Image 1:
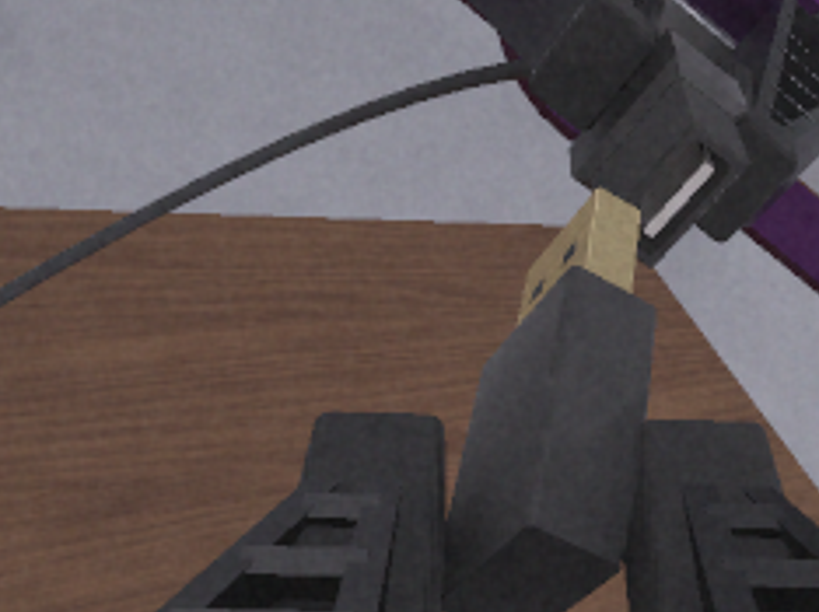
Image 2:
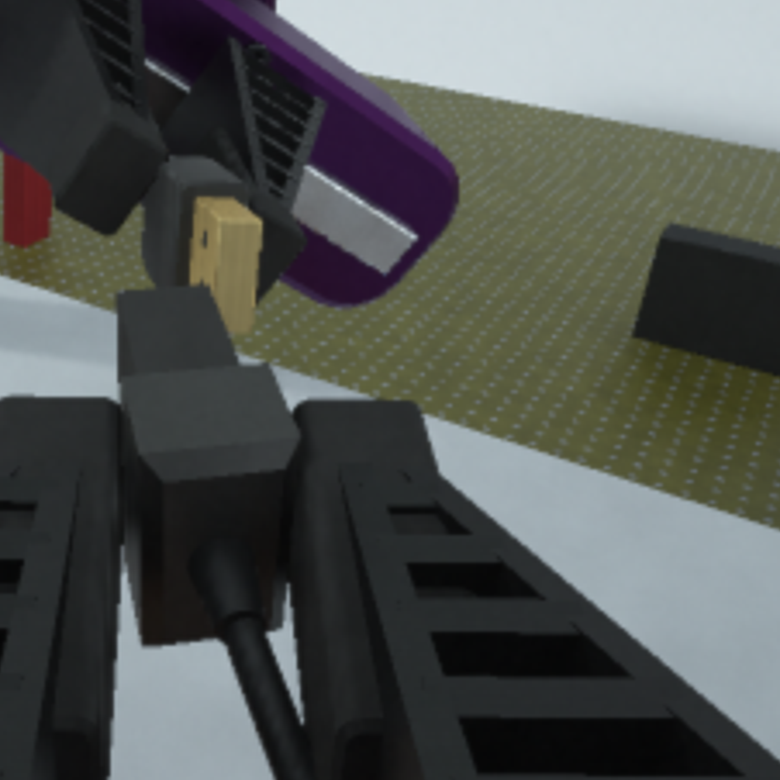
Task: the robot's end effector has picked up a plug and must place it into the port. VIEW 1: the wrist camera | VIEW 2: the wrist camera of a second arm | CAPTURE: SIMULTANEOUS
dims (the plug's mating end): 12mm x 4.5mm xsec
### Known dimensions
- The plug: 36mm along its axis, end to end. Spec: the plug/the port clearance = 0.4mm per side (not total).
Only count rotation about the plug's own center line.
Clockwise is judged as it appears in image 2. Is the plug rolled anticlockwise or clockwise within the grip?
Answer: anticlockwise
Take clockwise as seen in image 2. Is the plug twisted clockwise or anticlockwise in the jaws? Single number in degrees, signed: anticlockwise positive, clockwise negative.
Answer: 28
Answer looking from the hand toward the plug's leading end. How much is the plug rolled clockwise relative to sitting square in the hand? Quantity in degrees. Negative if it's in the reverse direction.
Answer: 28
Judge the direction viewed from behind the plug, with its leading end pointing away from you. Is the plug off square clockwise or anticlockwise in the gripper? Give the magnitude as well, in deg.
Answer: clockwise, 28°
